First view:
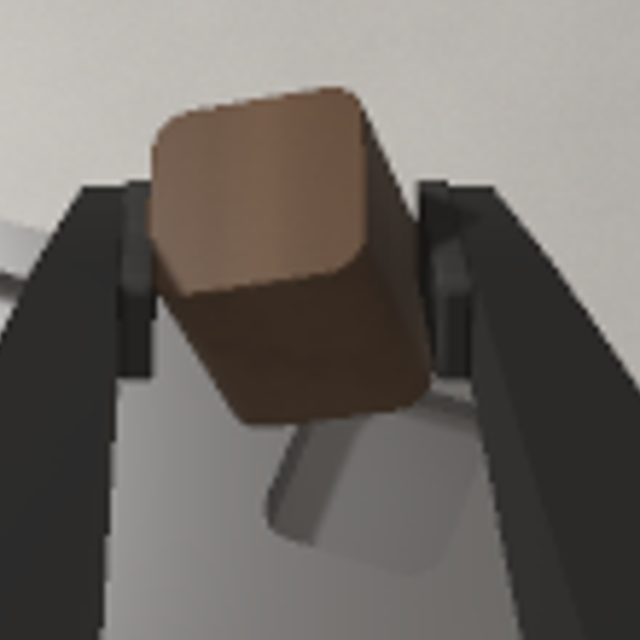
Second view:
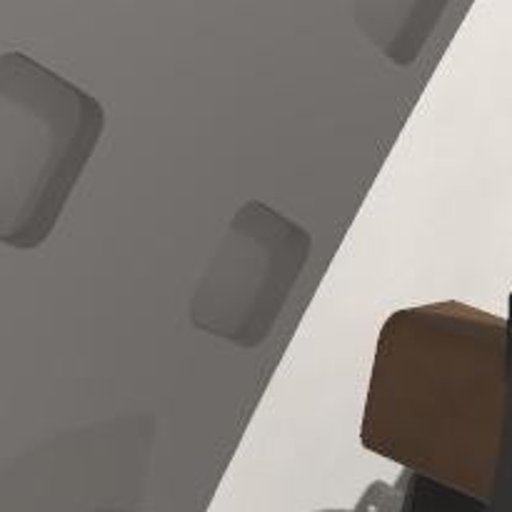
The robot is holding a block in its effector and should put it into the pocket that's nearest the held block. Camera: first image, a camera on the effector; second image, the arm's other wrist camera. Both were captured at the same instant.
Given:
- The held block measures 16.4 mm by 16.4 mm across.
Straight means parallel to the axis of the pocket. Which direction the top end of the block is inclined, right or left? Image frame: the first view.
It is inclined to the left.
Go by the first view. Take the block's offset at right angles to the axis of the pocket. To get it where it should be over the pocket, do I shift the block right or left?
left
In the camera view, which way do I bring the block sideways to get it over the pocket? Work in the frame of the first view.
To the left
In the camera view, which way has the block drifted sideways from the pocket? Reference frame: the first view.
To the right
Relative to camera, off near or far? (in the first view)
Near
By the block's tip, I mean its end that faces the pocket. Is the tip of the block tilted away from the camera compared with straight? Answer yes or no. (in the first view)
no
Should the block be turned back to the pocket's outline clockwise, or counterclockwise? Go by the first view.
clockwise
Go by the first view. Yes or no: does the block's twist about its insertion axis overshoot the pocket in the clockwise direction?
No
